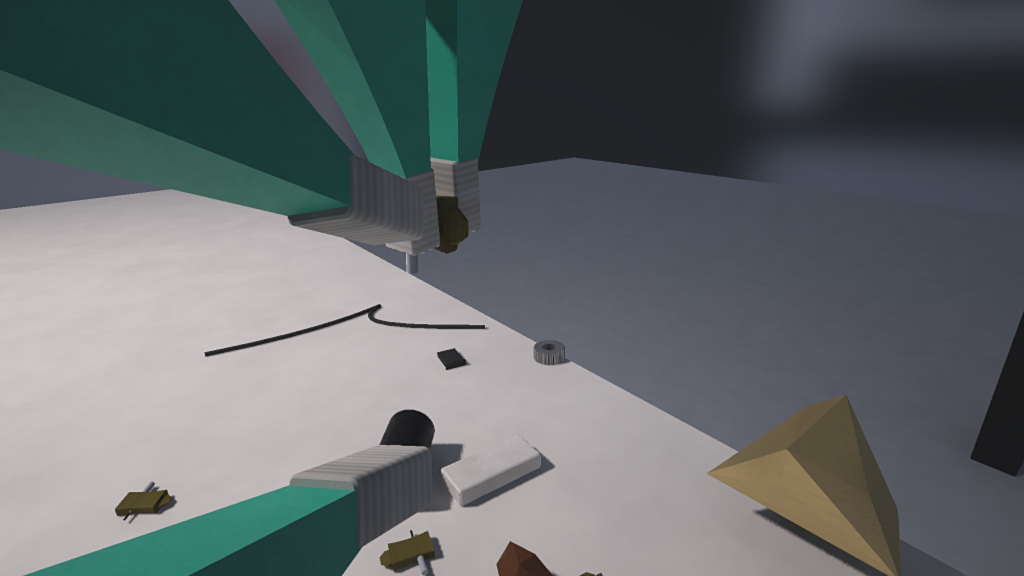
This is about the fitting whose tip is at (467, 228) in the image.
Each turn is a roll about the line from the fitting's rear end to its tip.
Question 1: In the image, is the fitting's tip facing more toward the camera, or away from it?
toward

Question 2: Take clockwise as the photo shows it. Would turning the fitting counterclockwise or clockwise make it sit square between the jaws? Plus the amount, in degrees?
counterclockwise, 6°
